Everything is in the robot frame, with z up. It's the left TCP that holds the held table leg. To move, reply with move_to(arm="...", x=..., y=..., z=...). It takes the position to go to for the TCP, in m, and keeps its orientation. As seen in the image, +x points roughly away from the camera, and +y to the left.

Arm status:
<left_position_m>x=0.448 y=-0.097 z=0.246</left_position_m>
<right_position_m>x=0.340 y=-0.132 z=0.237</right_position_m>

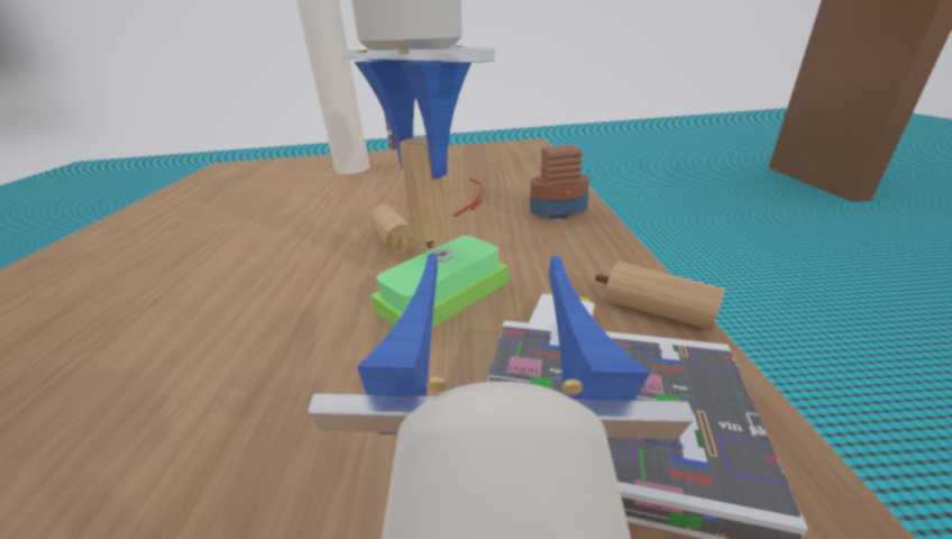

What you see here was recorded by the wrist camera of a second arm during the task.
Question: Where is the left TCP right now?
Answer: x=0.448 y=-0.097 z=0.246
